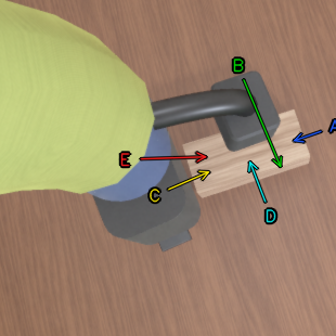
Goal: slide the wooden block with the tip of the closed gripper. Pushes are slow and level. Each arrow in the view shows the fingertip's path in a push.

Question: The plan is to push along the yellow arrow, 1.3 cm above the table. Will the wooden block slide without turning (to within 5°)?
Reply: Yes.
